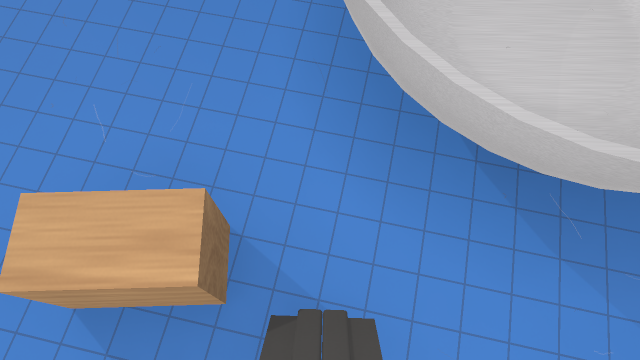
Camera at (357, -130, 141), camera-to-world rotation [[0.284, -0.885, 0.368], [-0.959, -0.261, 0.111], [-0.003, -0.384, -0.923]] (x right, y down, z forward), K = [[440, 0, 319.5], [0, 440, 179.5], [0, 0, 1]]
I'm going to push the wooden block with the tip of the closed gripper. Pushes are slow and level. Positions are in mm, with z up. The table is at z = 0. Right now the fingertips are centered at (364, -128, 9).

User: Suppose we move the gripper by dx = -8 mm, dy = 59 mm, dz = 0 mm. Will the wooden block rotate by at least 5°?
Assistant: No

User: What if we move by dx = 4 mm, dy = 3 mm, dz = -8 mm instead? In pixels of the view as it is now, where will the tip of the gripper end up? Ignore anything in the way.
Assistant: (317, 321)
